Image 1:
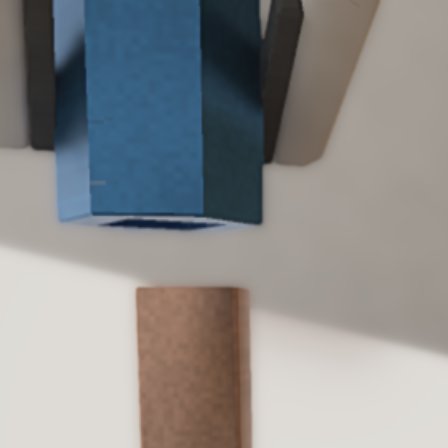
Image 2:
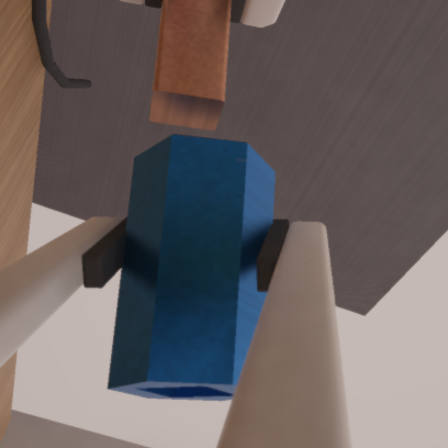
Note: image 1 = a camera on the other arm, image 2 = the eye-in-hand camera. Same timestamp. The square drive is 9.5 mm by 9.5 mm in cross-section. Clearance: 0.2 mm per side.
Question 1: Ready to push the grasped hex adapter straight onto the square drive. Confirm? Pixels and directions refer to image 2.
No. Turn the grasped hex adapter 34° clockwise, as seen from its tail end. Shift the grasped hex adapter 3 mm to the left and 3 mm nearer to the camera. Then slide it straight on.
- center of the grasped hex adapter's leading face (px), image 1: (161, 225)
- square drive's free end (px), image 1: (194, 287)
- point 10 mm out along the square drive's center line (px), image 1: (191, 179)
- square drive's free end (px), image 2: (186, 111)
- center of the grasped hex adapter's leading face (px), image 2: (206, 162)
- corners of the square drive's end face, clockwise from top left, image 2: (154, 89), (225, 100), (214, 130), (148, 121)
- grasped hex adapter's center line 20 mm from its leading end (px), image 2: (195, 299)
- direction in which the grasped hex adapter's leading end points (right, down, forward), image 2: [0.01, -0.94, 0.34]
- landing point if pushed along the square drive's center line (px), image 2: (209, 124)
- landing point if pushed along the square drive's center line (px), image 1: (163, 288)
